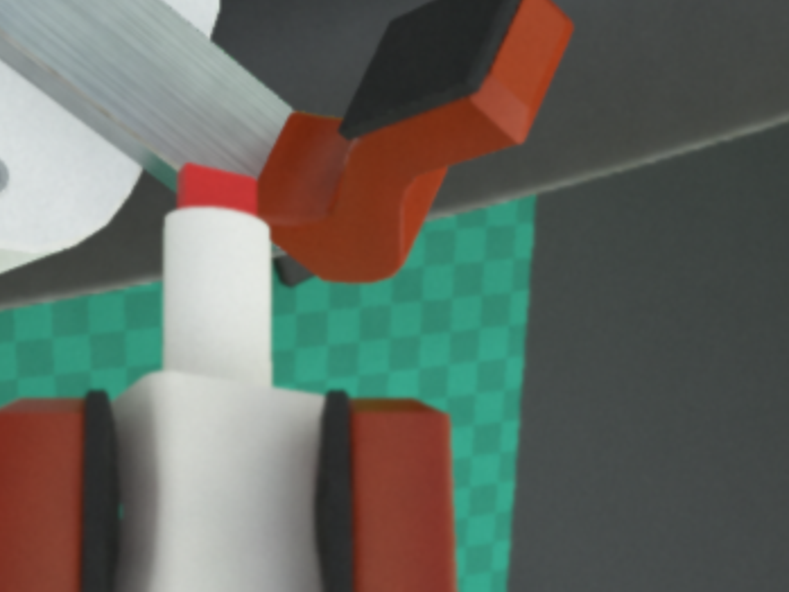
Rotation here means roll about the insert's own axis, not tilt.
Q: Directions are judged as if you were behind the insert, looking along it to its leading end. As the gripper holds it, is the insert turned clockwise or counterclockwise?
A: Clockwise

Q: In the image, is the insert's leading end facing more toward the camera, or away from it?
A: Away
